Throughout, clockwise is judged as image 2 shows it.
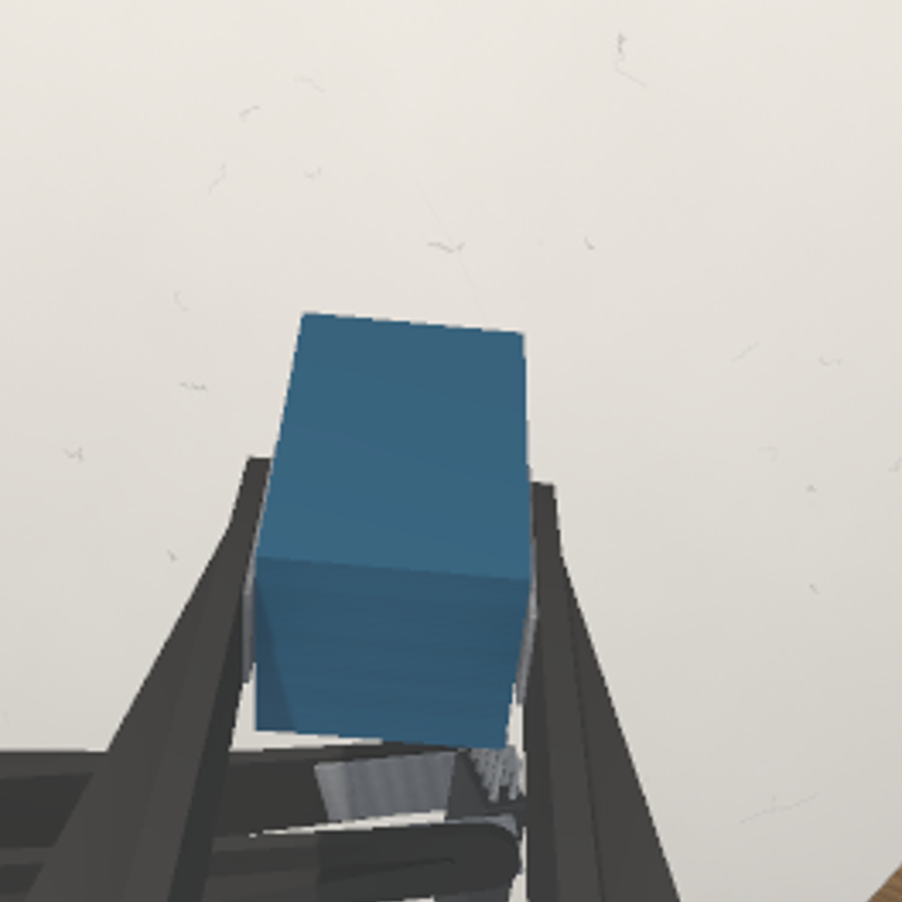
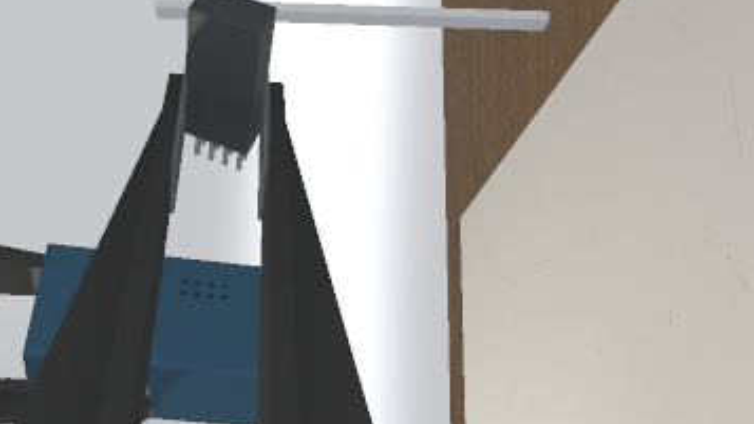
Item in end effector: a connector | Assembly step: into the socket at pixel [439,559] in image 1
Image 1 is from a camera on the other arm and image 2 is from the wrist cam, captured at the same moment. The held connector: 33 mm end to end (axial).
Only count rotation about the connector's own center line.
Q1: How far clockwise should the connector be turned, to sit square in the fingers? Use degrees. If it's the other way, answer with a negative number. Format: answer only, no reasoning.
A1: -20
